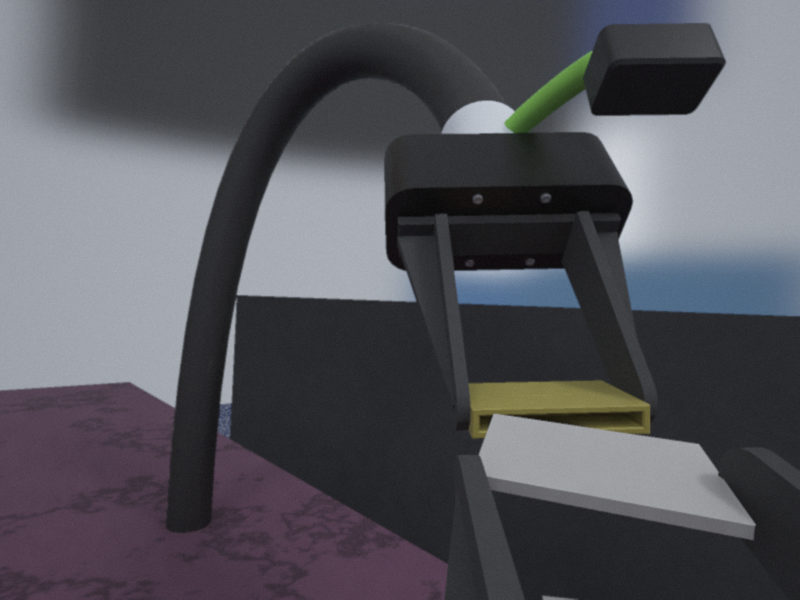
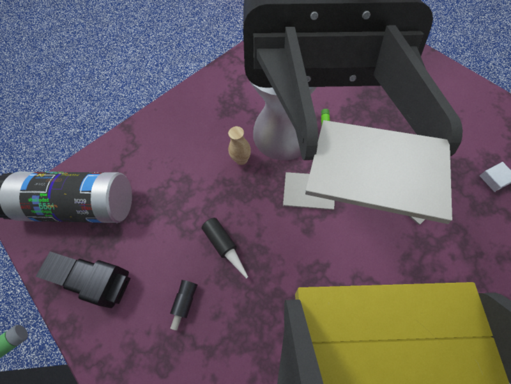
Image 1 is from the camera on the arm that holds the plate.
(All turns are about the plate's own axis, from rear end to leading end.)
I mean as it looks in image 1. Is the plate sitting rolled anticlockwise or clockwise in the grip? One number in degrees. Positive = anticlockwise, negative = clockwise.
-4.1
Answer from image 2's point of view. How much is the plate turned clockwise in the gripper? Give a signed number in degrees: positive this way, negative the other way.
-4.1
